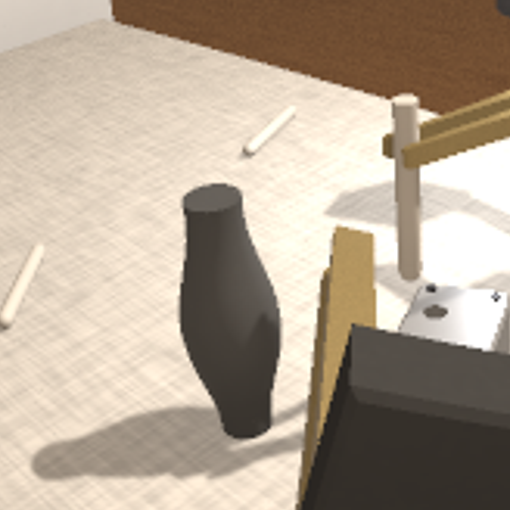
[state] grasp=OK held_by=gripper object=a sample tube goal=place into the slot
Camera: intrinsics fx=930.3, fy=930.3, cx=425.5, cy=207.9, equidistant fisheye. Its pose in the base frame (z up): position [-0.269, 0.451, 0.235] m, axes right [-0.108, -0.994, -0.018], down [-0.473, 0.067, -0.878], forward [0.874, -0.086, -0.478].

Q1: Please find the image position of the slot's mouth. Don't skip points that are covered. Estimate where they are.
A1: (435, 312)
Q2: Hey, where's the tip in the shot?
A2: (410, 279)
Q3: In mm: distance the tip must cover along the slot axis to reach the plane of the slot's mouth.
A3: 18.3 mm
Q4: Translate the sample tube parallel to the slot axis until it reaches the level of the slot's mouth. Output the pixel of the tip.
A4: (412, 322)
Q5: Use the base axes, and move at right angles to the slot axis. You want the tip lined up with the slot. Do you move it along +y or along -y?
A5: -y
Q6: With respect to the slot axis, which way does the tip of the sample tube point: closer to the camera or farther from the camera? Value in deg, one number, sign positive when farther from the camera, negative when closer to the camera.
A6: 0
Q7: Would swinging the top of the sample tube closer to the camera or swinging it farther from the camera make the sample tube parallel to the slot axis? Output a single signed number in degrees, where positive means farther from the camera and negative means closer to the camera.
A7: 0
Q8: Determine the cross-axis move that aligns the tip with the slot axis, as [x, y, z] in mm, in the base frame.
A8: [5.3, -8.9, 0.0]
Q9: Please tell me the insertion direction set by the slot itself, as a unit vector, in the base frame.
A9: [0.00, 0.00, -1.00]
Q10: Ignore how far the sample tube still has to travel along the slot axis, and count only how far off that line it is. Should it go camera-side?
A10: No.
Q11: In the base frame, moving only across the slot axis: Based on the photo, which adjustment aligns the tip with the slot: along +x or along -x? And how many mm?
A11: +x, 5.3 mm
